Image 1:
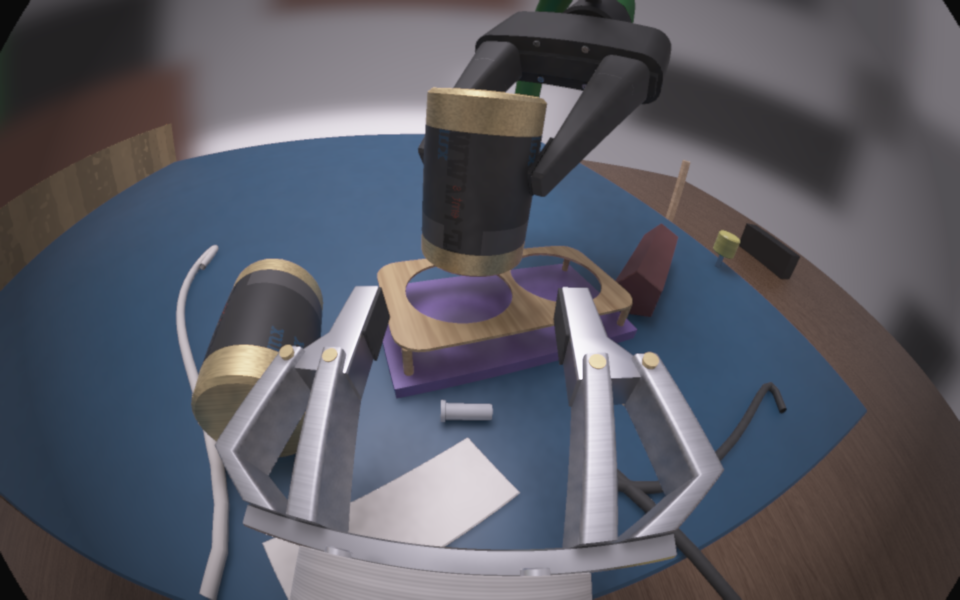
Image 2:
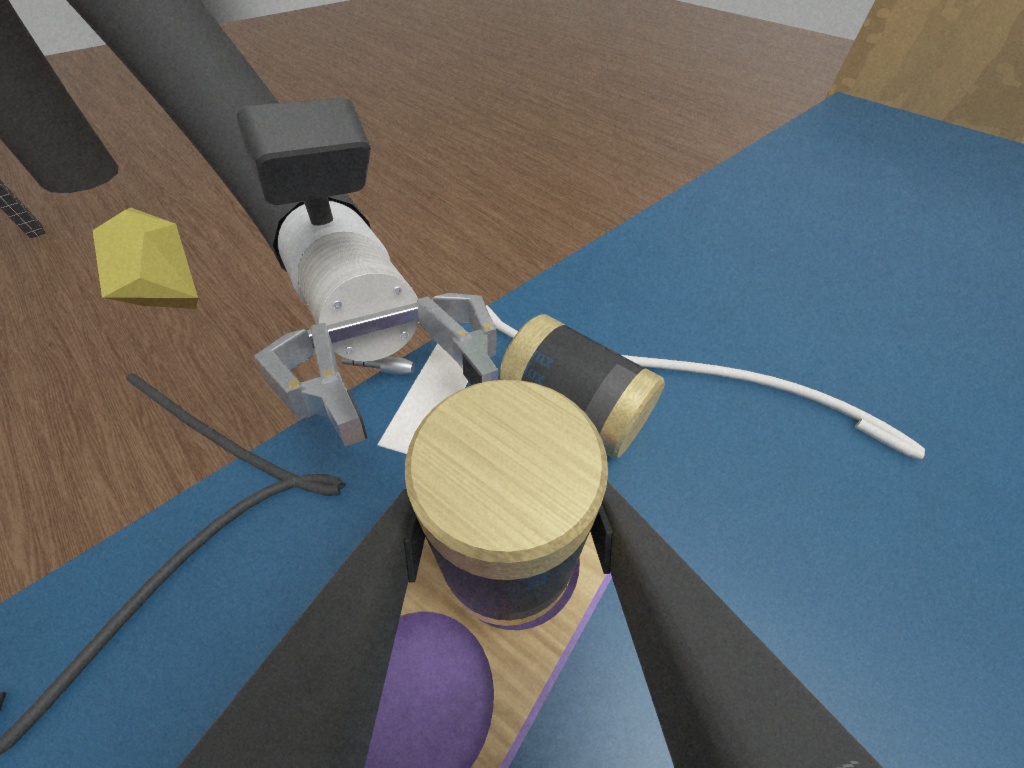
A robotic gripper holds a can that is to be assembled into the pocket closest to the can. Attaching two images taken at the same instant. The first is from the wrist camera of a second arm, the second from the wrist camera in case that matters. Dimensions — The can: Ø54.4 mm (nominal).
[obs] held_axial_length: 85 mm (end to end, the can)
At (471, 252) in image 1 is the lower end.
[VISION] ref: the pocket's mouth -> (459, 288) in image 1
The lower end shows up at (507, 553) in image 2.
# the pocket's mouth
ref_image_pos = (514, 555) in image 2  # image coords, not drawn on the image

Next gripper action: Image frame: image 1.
Shift the can 6 mm left and 3 mm toward the camera. Then guide it straight in.
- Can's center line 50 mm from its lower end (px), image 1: (480, 161)
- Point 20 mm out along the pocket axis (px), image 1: (461, 258)
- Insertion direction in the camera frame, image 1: [-0.10, 0.81, 0.58]
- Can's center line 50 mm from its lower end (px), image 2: (507, 506)
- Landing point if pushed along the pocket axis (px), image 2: (507, 568)
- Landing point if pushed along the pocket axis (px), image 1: (469, 286)
